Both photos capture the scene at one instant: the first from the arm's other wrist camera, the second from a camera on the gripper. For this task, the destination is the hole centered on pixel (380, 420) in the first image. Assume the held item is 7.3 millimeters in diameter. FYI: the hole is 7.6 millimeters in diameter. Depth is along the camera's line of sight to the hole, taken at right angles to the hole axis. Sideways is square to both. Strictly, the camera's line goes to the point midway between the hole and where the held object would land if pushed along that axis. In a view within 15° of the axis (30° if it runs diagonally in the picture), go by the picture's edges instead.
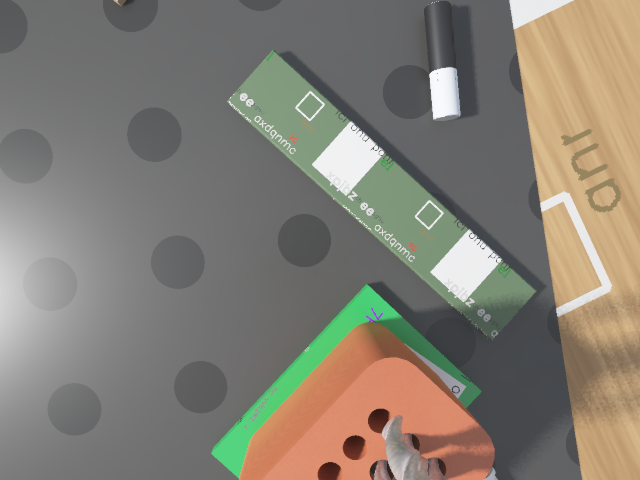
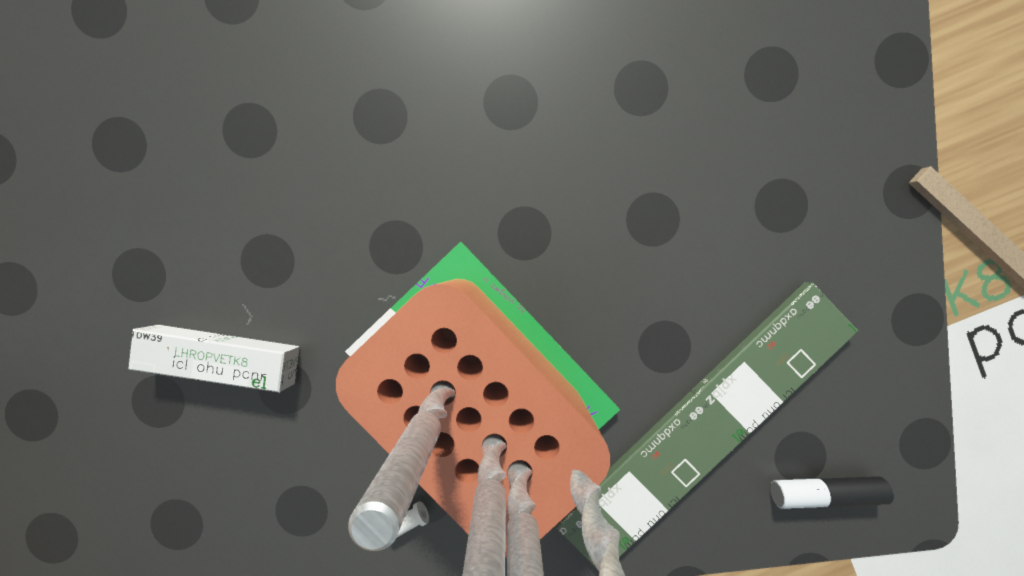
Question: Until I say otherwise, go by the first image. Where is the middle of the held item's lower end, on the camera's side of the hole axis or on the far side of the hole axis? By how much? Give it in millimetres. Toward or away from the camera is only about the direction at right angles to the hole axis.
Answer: 7.0 mm to the camera's side

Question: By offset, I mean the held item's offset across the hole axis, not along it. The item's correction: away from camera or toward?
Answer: Away from the camera.

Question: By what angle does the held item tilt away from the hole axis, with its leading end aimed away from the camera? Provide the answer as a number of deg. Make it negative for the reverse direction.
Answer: 0

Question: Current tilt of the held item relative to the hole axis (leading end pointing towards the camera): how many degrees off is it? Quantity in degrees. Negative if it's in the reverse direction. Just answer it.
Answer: 0

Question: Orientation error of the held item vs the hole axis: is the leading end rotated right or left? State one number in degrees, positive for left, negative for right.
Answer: -1

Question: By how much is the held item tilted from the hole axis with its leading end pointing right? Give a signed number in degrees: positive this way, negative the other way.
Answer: 1

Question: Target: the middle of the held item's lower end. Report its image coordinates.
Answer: [392, 426]

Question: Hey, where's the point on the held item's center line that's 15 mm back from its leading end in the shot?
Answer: [404, 457]

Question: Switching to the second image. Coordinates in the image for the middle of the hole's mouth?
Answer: [546, 447]

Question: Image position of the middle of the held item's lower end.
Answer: [582, 480]

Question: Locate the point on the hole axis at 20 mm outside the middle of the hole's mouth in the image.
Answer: [553, 479]

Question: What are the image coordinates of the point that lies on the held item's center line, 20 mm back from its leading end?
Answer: [597, 525]

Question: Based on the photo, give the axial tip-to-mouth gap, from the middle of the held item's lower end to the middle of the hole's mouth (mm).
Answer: 19.9

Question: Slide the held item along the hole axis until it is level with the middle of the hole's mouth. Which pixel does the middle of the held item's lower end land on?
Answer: [571, 448]

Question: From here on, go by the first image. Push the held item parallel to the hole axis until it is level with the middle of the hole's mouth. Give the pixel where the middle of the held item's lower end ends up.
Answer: [380, 396]

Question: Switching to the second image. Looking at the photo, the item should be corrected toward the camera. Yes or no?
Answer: Yes

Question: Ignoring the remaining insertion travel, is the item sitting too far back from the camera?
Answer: Yes.
